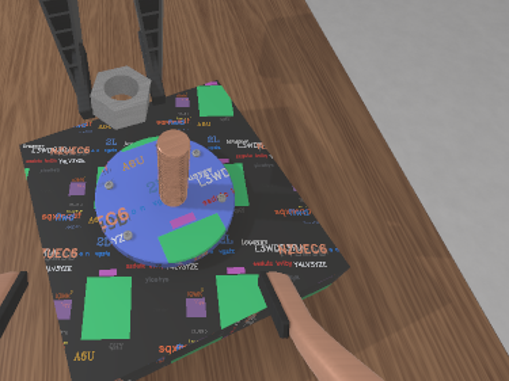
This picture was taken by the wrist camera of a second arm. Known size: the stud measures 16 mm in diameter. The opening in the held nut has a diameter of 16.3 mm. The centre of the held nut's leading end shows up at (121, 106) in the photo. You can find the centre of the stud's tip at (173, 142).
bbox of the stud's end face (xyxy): [157, 129, 189, 155]
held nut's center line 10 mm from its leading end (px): (121, 92)
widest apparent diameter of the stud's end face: 31 px
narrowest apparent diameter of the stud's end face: 26 px
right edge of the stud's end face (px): (189, 140)
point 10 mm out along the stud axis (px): (173, 129)
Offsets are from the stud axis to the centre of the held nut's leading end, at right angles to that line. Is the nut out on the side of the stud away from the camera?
Yes
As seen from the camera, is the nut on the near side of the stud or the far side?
far
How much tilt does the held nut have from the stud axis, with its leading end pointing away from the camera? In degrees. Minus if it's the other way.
0
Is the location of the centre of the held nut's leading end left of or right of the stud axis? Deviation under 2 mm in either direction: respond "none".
left
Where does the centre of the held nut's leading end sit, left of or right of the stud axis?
left
